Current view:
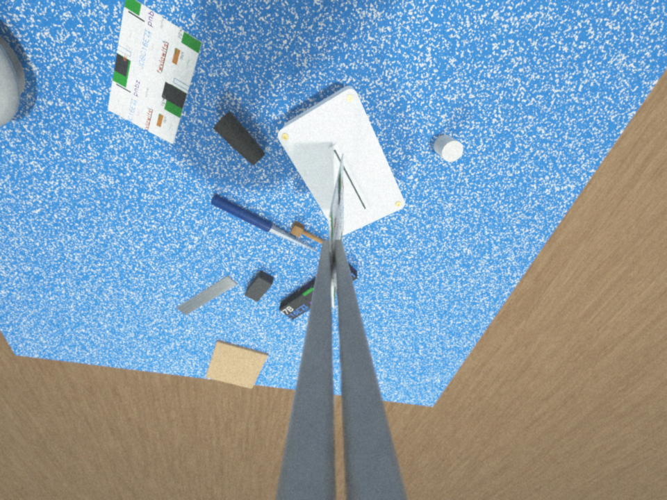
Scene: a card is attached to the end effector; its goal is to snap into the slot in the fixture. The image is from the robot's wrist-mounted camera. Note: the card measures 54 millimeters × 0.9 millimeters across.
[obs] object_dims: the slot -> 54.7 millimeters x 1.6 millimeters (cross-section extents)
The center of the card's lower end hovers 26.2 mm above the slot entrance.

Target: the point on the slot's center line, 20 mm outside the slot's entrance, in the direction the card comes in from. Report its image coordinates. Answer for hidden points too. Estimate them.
[351, 190]
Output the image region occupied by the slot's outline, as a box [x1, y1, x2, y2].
[333, 150, 365, 208]
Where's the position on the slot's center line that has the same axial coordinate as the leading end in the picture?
[352, 193]
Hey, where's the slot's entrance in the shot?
[350, 181]
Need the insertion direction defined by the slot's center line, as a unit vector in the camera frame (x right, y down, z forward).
[0.01, -0.53, 0.85]
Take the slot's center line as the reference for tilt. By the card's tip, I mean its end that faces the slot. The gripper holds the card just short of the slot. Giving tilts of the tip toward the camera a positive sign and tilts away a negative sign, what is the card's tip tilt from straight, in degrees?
+3°
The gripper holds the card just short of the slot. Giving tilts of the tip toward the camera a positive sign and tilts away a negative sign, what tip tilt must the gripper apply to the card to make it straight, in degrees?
-3°
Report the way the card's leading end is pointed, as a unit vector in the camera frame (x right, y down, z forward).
[0.09, -0.57, 0.81]
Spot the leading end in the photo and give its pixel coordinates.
[343, 191]
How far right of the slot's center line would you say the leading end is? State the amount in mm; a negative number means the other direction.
-6.3
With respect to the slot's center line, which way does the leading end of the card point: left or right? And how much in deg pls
Right, 5 deg
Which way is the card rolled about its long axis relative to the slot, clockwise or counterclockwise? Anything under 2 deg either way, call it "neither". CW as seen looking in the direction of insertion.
Clockwise
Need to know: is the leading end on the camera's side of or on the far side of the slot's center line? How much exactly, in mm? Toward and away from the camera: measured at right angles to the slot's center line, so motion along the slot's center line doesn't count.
Camera's side, 2.1 mm
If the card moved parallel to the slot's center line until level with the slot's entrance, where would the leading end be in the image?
[342, 179]
